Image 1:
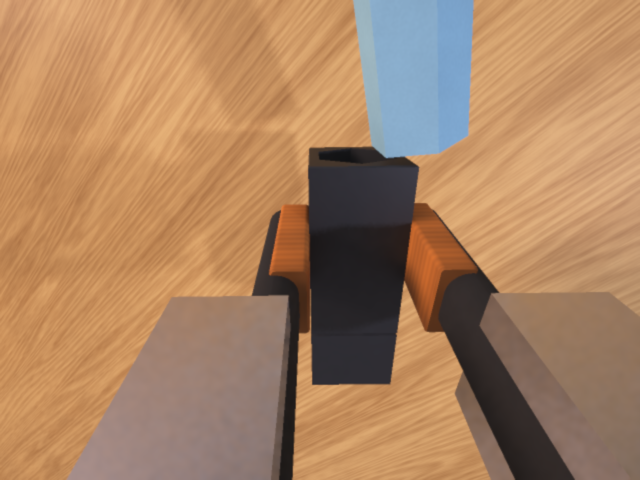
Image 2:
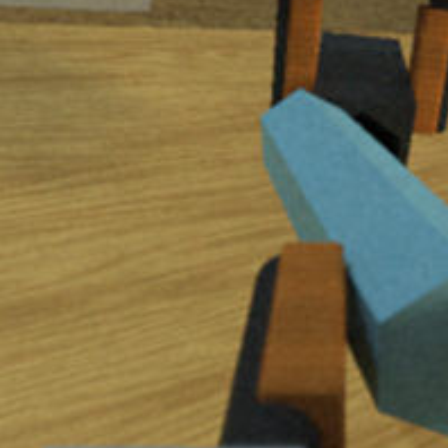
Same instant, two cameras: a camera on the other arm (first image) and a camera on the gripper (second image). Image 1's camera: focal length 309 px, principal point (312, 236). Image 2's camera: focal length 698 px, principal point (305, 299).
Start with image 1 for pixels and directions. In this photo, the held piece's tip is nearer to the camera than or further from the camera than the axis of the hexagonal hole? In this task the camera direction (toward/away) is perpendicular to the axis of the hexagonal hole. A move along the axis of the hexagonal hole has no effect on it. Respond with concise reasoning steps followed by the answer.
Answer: Image 1: tip at (416, 140), hexagonal hole at (355, 155)
Image 2: tip at (302, 136), hexagonal hole at (357, 156)
Let g be the gap along the axis, d the offset away from image 1's camera, and s the offset to the right in image 1
s ≈ 17.3 mm
In image 1 it looks 4.1 mm out along the axis: 0.98 g + 0.17 d - 0.02 s = 4.1
In image 2 it looks -6.3 mm out along the axis: 0.37 g + 0.86 d - 0.35 s = -6.3
Solving: g = 5.0 mm, d = -2.4 mm
So: nearer
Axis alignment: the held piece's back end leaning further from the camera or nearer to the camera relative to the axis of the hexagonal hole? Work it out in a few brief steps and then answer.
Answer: If it were straight, the held piece would be seen about 82° from end-on
It's seen about 72° from end-on
Its back end leans 82 - 72 = 10° nearer to the camera, so its tip points further from the camera
So: nearer
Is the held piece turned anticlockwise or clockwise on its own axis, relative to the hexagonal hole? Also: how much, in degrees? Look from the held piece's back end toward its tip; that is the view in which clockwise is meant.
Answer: anticlockwise, 7 degrees
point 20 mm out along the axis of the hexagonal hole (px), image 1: (359, 82)
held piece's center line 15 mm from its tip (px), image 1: (414, 83)
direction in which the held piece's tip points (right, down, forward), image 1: [0.23, 0.82, 0.52]
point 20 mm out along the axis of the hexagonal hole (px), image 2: (359, 185)
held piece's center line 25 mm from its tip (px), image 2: (319, 160)
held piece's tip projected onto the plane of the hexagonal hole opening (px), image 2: (303, 130)
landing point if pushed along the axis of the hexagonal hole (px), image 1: (414, 158)
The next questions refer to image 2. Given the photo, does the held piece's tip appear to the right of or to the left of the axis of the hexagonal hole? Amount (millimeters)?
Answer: left, 16.0 mm
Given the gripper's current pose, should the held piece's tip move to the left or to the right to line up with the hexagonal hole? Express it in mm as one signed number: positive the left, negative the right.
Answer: -16.0
